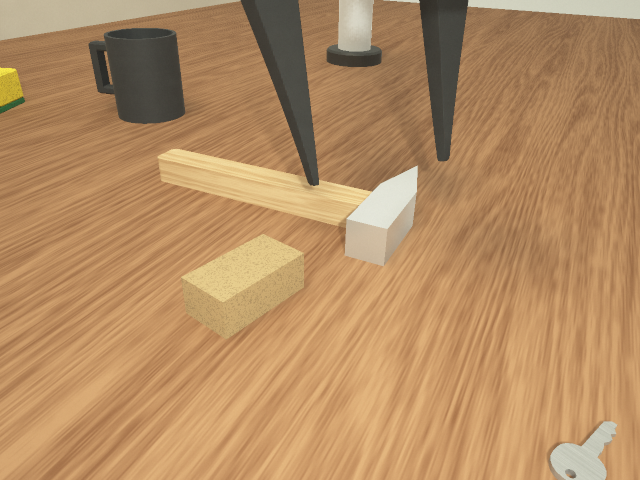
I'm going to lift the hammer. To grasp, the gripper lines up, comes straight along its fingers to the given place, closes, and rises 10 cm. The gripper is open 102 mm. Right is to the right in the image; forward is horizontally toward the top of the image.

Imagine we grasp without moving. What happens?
The fingers miss it, and close on air.
